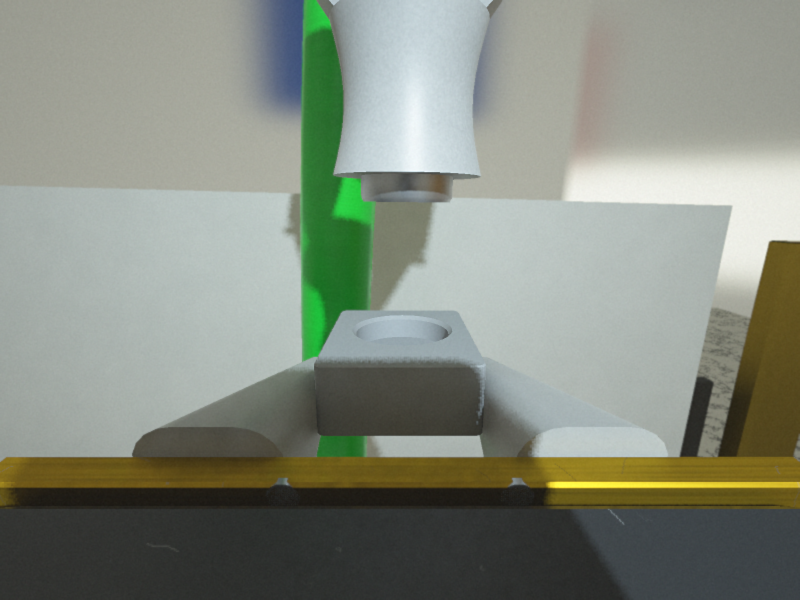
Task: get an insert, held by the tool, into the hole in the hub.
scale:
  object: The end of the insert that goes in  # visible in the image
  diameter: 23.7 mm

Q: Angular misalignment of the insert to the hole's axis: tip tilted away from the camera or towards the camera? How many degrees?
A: 0°

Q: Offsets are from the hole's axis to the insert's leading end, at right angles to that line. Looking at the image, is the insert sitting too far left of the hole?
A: No

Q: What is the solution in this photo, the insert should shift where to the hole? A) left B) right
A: A

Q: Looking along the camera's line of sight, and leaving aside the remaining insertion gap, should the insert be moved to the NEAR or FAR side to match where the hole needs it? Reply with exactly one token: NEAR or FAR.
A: NEAR

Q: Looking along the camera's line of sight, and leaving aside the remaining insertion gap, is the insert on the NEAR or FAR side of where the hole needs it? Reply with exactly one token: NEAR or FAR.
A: FAR
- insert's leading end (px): (406, 202)
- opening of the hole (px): (402, 328)
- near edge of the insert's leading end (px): (406, 202)
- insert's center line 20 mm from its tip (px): (407, 120)
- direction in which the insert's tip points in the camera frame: [-0.01, 0.97, 0.24]

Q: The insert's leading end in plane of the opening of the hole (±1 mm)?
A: no
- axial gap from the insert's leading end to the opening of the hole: 32.7 mm
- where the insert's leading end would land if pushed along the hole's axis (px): (406, 321)
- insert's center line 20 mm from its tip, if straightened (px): (406, 120)
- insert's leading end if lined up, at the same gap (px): (402, 202)
